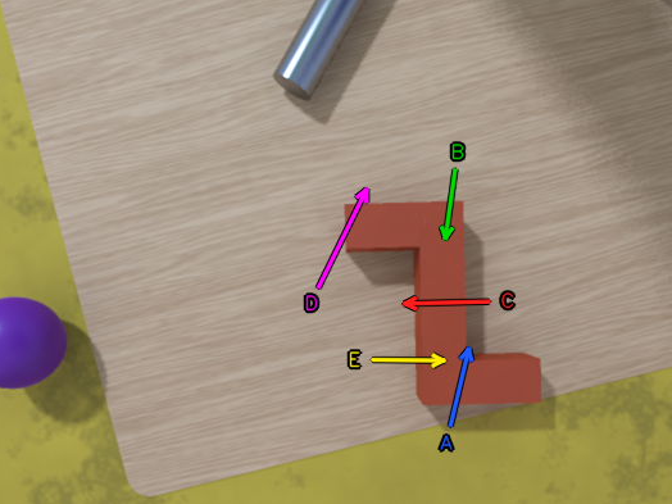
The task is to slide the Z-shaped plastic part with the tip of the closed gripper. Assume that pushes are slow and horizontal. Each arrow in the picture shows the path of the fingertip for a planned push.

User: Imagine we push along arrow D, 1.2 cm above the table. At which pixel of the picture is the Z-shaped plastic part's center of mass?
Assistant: (438, 303)

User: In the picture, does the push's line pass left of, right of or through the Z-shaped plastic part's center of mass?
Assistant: Left of it

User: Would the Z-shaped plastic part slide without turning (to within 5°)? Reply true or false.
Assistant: false
